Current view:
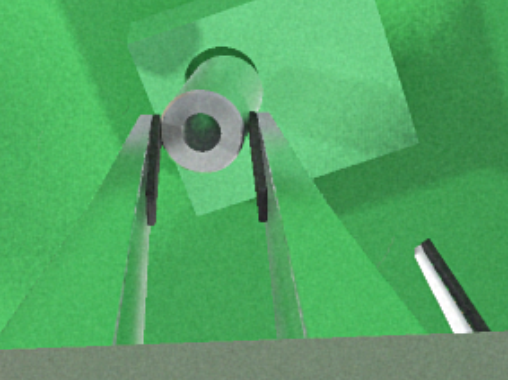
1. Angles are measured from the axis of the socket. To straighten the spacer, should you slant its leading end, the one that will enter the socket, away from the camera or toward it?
toward

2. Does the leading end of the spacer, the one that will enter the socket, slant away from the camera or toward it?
away

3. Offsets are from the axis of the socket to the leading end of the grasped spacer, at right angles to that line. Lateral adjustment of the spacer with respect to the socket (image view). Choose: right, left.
Left

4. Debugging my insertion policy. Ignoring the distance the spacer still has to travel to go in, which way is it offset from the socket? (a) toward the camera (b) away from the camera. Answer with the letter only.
a

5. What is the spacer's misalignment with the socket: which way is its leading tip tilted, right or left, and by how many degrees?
Right, 9 degrees

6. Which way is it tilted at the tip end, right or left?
right
